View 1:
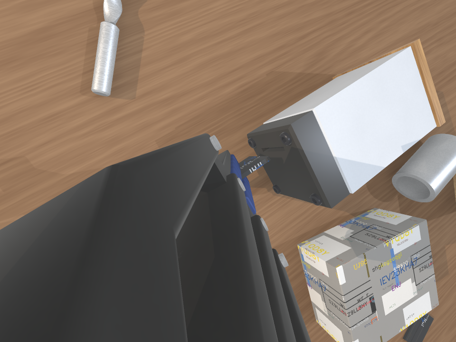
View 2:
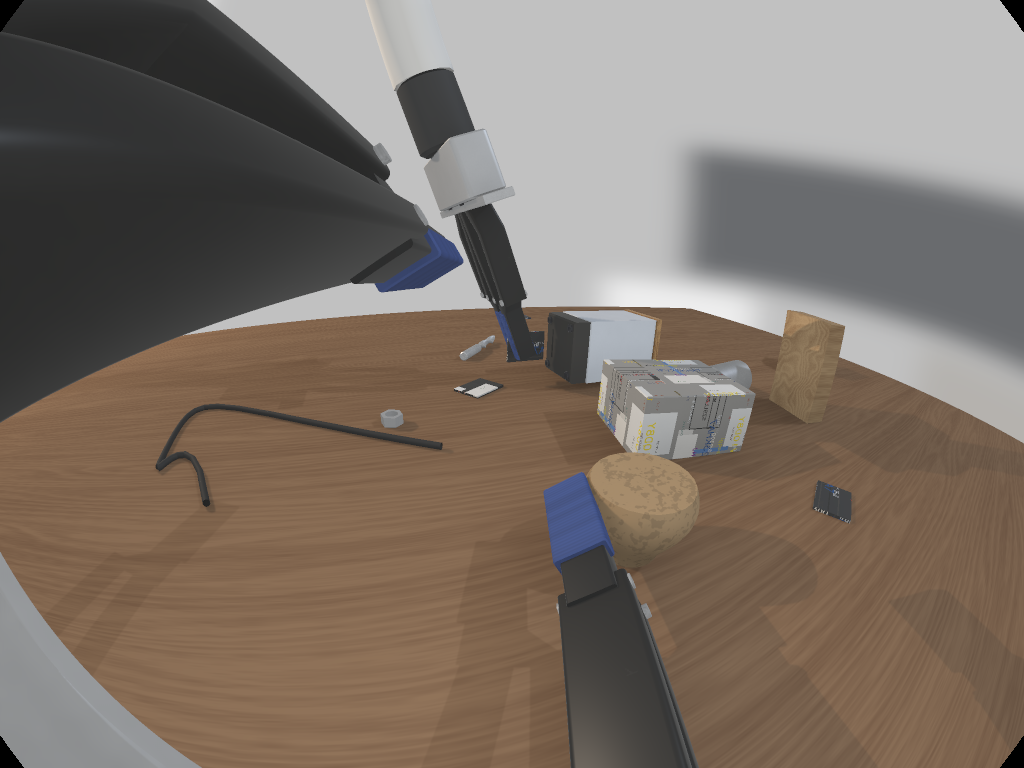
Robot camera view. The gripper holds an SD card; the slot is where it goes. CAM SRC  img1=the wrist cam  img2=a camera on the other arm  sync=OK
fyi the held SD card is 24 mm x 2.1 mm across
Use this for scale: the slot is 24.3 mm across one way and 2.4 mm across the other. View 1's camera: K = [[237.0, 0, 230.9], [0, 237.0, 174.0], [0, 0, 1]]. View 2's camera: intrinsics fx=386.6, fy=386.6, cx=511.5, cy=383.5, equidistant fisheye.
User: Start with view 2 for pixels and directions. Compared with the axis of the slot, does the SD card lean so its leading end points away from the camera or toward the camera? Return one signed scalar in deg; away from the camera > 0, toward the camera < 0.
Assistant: 0.0
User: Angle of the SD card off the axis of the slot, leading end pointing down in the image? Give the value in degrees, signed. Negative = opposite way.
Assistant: 0.0
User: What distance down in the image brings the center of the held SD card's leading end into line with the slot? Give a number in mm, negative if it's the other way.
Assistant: -1.0
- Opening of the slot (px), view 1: (272, 149)
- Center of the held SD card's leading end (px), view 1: (259, 157)
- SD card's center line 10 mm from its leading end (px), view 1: (244, 167)
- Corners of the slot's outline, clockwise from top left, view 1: (261, 148), (283, 146), (285, 151), (263, 151)
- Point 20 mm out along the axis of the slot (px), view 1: (242, 169)
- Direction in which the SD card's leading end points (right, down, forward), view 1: [0.81, -0.54, 0.23]
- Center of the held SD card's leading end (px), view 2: (543, 345)
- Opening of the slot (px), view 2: (552, 343)
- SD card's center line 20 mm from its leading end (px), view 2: (521, 346)
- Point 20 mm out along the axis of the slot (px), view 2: (530, 344)
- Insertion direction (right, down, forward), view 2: [0.93, -0.10, 0.36]
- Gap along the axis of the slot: 8.4 mm
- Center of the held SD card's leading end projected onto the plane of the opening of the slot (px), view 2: (552, 344)
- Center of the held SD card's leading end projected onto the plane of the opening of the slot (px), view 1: (271, 149)
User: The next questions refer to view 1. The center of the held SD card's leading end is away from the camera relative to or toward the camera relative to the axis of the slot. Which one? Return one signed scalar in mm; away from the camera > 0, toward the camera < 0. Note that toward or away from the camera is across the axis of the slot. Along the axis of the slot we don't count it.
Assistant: 1.0
